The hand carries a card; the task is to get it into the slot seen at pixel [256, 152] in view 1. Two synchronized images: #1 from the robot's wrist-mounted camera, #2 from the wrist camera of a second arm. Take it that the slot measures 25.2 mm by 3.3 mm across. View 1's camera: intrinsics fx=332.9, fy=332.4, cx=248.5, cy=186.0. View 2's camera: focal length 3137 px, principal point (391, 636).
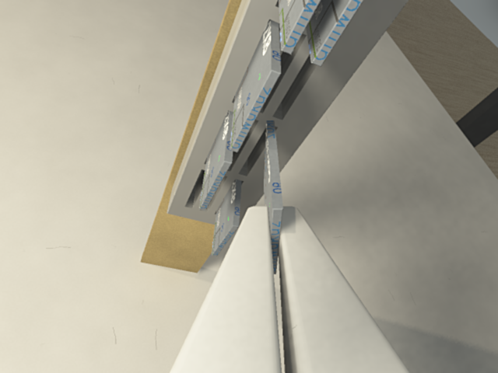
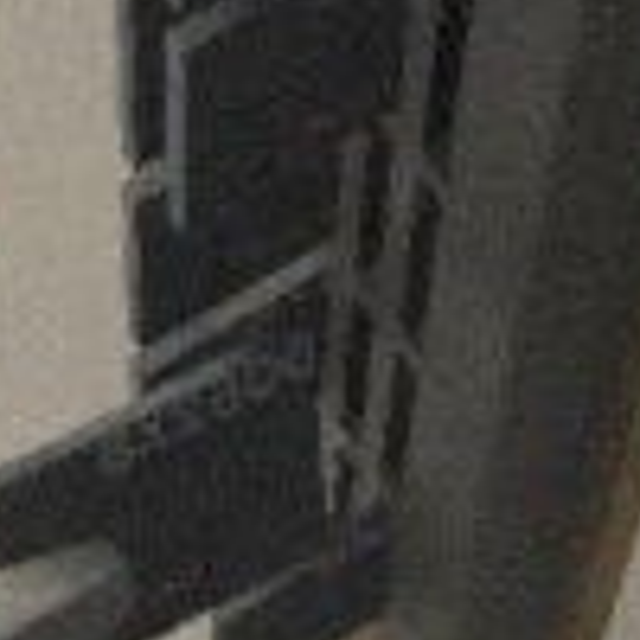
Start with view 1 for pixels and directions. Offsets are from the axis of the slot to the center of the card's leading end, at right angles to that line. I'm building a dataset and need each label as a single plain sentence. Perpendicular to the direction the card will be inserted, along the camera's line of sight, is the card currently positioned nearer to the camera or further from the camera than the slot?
It is positioned nearer to the camera.
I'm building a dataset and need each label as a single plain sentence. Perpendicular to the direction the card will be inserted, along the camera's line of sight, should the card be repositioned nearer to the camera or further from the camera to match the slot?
It should be repositioned further from the camera.
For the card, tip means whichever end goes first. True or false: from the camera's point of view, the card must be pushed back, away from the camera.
True
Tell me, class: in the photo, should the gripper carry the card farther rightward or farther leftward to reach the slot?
It should carry it farther leftward.
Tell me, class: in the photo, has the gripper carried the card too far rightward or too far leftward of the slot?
It has carried it too far rightward.
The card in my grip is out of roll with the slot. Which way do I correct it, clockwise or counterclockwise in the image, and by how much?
Clockwise, by 22°.
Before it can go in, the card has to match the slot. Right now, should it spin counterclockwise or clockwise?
clockwise
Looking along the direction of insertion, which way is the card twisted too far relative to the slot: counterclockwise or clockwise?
counterclockwise
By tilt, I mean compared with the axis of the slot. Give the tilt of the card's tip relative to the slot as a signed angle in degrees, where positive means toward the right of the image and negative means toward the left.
-2°
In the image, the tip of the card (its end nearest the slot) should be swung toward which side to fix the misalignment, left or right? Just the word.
right
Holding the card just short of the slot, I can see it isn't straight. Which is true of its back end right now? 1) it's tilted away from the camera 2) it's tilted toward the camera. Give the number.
2
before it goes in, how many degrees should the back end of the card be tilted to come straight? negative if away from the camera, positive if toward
-8°
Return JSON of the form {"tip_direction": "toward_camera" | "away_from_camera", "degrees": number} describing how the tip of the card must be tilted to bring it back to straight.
{"tip_direction": "toward_camera", "degrees": 8}
